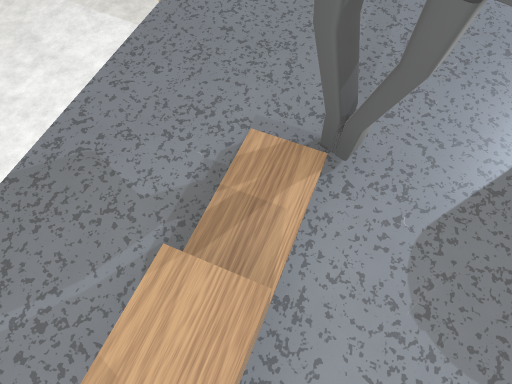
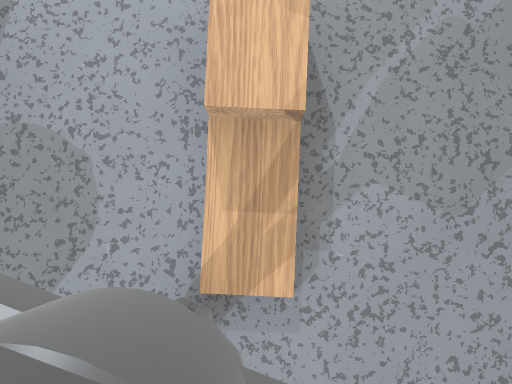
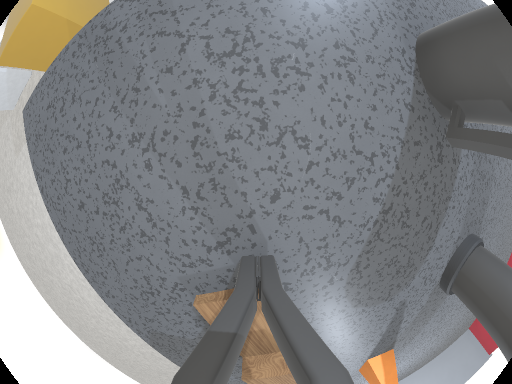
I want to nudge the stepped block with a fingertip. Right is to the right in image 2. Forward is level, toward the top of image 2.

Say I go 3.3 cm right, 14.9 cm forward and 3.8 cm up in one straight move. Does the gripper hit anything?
Yes
